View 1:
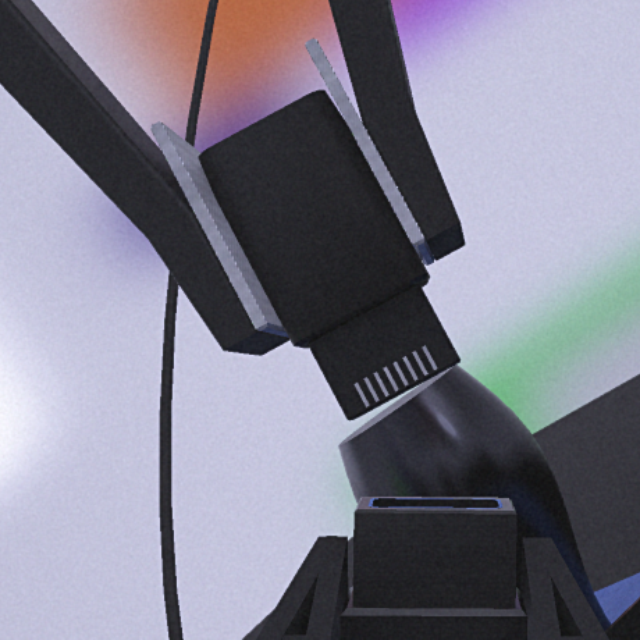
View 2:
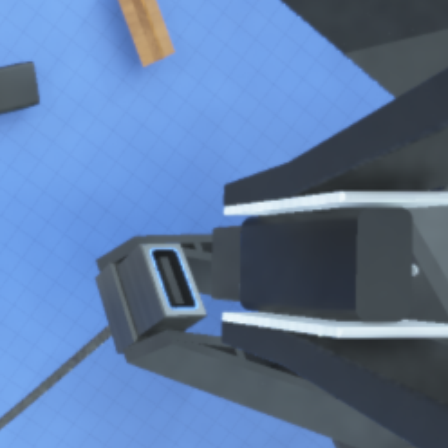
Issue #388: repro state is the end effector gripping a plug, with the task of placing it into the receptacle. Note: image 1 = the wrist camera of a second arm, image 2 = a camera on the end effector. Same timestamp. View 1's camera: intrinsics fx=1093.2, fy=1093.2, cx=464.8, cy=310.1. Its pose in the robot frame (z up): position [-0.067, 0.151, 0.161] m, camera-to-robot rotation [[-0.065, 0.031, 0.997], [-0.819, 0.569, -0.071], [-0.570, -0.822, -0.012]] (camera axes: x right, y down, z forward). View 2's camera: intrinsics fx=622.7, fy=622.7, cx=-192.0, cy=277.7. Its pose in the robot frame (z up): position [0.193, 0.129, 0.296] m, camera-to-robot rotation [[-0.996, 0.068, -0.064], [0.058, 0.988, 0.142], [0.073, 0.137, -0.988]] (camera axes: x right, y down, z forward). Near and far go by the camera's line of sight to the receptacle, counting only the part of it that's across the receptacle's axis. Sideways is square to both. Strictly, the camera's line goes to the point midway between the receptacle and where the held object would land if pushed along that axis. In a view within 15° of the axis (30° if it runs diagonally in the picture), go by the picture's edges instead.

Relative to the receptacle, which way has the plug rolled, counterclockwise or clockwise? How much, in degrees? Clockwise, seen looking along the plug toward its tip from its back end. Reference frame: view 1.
2 degrees clockwise
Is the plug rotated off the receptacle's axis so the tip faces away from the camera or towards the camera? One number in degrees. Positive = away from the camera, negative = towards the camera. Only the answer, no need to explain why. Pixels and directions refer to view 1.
-6
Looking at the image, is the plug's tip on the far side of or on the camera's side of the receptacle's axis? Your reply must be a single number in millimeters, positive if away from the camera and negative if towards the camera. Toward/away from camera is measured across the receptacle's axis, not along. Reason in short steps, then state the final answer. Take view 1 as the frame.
View 1: tip at (405, 391), receptacle at (435, 503)
View 2: tip at (225, 263), receptacle at (173, 278)
Let g be the gap along the axis, d the offset away from view 1's camera, and s the offset to the right in view 1
s ≈ -4.3 mm
In view 1 it looks 15.2 mm out along the axis: 0.99 g + 0.16 d = 15.2
In view 2 it looks 10.3 mm out along the axis: 0.67 g - 0.62 d + 0.4 s = 10.3
Solving: g = 15.7 mm, d = -2.4 mm
So: -2.4
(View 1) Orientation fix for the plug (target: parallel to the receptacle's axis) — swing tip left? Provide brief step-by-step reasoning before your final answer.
Tip at (405, 391)
30 mm back along its center line: (304, 201)
If it were straight, that would be at (408, 173)
The difference has a component of 105.1 px left
At about 7.23 px/mm, that's 105.1 / 7.23 = 14.5 mm
Its back end leans asin(14.5 / 30) = 29° that way, so its tip points right
So: yes
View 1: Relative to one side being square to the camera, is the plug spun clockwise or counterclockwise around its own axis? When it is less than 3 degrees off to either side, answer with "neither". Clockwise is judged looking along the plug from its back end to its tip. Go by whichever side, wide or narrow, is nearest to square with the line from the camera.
clockwise
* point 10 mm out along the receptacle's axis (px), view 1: (436, 431)
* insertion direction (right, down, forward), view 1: [-0.01, 1.00, -0.01]
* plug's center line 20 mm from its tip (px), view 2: (288, 263)
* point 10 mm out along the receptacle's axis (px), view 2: (195, 259)
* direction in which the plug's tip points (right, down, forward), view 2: [0.01, -0.03, 1.00]
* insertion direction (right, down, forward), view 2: [-0.05, 0.46, 0.88]
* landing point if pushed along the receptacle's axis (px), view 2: (187, 292)
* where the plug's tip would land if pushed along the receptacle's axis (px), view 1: (404, 505)
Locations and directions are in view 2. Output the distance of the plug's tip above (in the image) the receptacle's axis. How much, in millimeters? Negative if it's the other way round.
-4.9
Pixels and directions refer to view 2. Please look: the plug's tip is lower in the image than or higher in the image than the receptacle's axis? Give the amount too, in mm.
4.9 mm lower
